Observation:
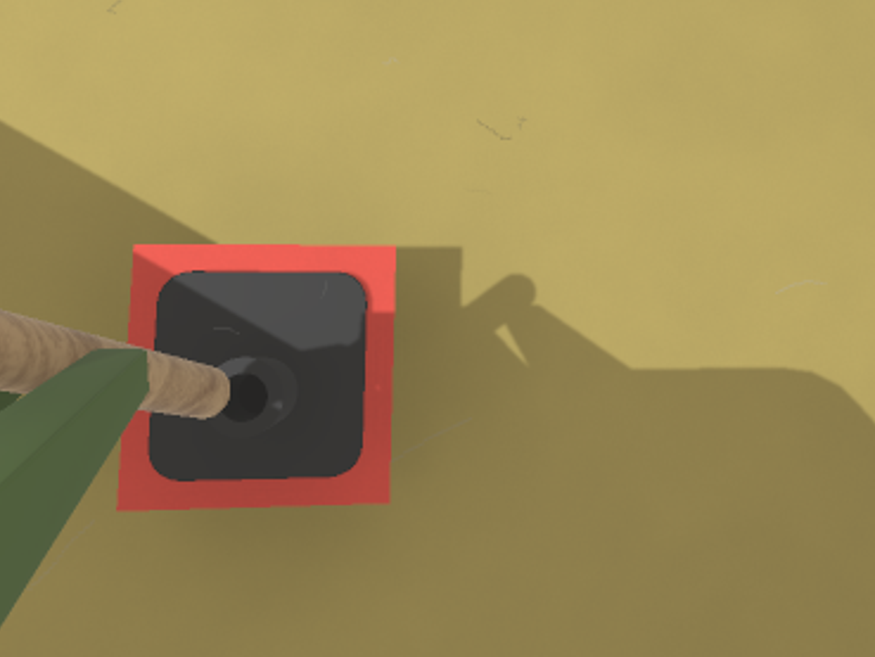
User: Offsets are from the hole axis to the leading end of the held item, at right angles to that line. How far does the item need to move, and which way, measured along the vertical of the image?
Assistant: 1.3 mm toward the bottom
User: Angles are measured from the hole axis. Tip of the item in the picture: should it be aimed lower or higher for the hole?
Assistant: higher
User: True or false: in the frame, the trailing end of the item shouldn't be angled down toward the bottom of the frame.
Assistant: False
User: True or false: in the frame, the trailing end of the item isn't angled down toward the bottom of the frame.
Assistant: True
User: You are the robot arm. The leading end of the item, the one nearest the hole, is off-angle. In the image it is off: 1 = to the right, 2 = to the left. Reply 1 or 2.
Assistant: 1
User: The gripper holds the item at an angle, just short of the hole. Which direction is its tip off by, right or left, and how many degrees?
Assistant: Right, 10 degrees
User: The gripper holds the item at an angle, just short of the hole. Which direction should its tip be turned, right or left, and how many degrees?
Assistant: Left, 10 degrees
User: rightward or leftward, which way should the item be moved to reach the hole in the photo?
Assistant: rightward
